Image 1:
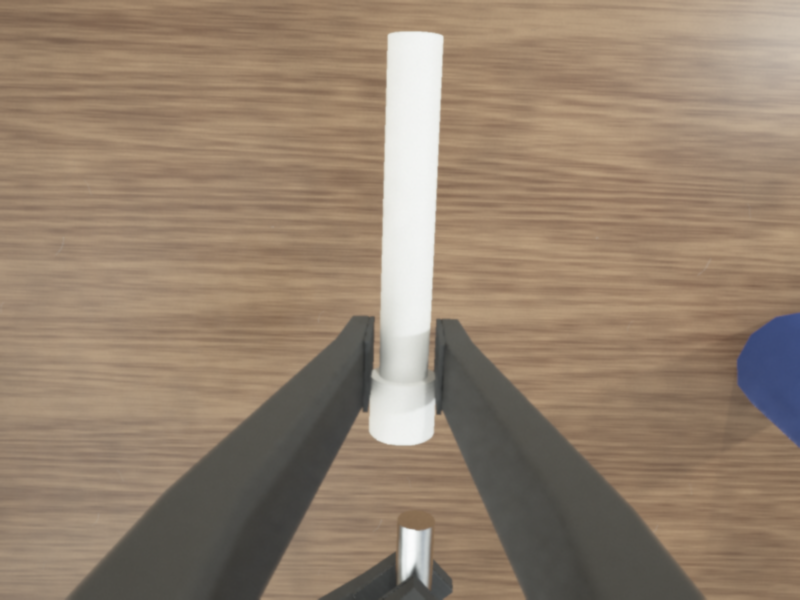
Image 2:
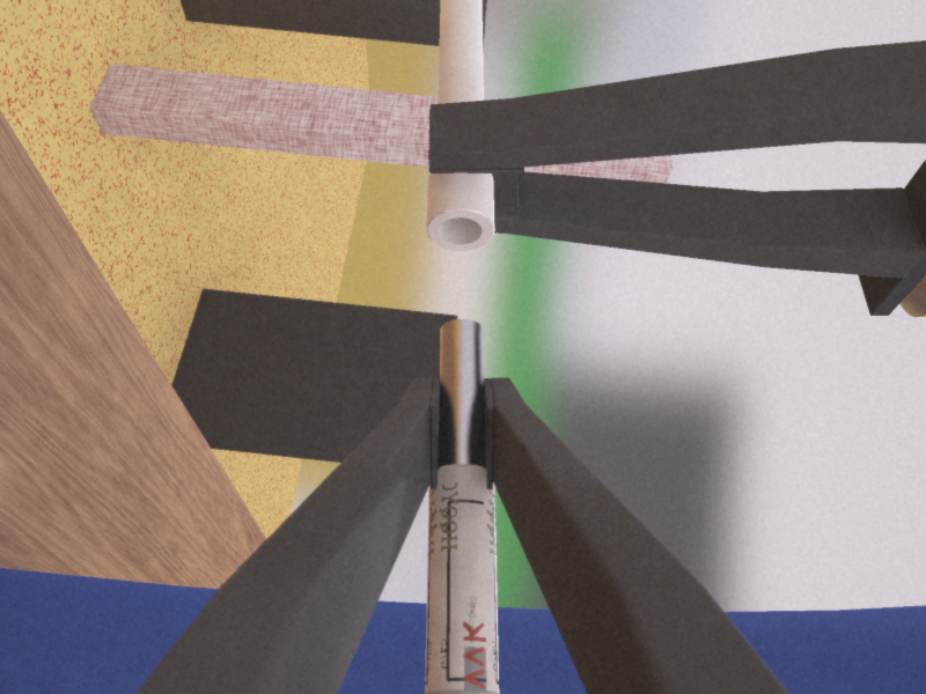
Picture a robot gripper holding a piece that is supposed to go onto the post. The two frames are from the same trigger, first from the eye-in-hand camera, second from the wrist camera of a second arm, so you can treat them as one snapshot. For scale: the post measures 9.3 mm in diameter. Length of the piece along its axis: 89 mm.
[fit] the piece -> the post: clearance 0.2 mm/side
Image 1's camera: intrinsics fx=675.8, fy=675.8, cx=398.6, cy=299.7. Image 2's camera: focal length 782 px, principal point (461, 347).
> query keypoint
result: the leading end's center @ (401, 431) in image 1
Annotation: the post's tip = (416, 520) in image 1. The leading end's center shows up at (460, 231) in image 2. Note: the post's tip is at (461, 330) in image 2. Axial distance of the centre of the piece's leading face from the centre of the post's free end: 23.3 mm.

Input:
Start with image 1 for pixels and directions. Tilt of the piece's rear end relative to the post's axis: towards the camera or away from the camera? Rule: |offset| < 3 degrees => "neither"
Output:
neither

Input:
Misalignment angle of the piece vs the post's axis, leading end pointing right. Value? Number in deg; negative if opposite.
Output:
0
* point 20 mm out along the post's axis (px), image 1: (419, 445)
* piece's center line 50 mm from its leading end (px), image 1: (408, 222)
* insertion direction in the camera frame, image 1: [-0.03, 0.97, 0.23]
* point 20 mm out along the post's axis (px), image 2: (461, 254)
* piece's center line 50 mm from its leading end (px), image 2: (461, 76)
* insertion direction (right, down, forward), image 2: [0.00, 0.87, -0.49]
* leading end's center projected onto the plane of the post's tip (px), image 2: (460, 319)
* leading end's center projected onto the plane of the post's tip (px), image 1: (398, 518)
